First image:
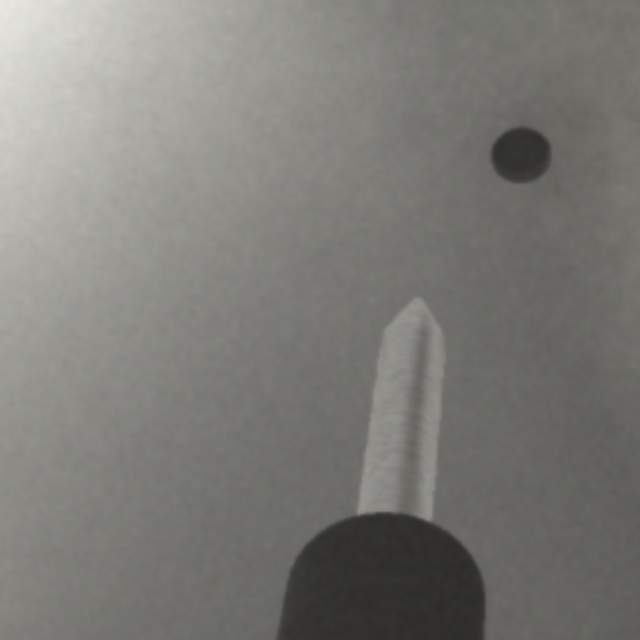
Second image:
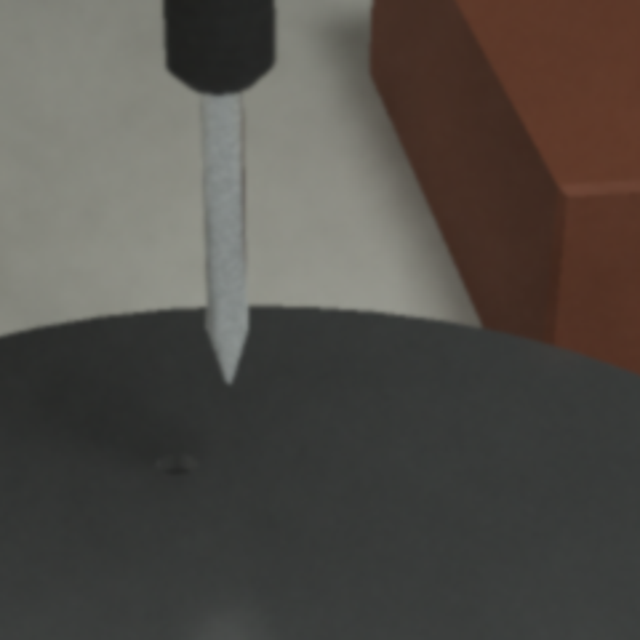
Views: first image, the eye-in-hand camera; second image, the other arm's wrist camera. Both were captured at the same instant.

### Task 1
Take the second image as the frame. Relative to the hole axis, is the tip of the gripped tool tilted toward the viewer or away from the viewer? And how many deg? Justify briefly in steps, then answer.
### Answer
If it were straight, the gripped tool would be seen about 62° from end-on
It's seen about 58° from end-on
Its tail end leans 62 - 58 = 4° toward the viewer, so its tip points away from the viewer
Answer: Away, 4 deg
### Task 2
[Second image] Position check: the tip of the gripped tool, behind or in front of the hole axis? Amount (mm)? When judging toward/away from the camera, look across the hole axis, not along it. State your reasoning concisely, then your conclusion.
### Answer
The second image: tip at x=229, y=381, hole at x=176, y=463
The first image: tip at x=418, y=301, hole at x=521, y=155
Let g be the gap along the axis, d the offset away from the second image's camera, and s the offset to the right in the second image
s ≈ 6.2 mm
In the second image it looks 9.4 mm out along the axis: 0.86 g + 0.5 d - 0.01 s = 9.4
In the first image it looks -9.2 mm across the axis (right is positive): 0.96 d - 0.29 s = -9.2
Solving: g = 15.5 mm, d = -7.7 mm
Answer: In front, 7.7 mm
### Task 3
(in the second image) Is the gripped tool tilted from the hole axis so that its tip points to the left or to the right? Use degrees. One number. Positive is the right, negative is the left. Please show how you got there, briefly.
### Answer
Tip at x=229, y=381
30 mm back along its center line: x=222, y=142
If it were straight, that would be at x=229, y=133
The difference has a component of 7.0 px to the left
At about 9.28 px/mm, that's 7.0 / 9.28 = 0.8 mm
Its tail end leans asin(0.8 / 30) = 2° that way, so its tip points to the right
Answer: 2
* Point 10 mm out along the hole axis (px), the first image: x=528, y=209
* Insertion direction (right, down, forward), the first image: [-0.07, -0.37, 0.93]
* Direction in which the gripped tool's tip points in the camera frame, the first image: [-0.01, -0.34, 0.94]
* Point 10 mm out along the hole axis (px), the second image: x=176, y=391
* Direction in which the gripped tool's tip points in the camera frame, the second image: [0.05, 0.75, 0.66]
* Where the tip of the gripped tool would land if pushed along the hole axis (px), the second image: x=228, y=496
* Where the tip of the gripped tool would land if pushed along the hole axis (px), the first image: x=415, y=212
